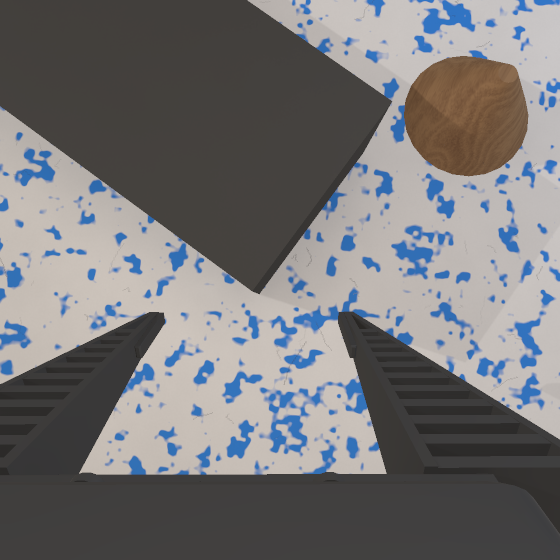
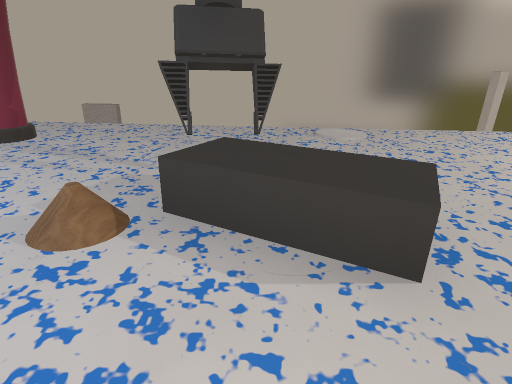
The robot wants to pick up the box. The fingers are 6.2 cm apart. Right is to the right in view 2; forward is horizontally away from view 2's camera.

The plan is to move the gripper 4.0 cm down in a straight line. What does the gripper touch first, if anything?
Nothing
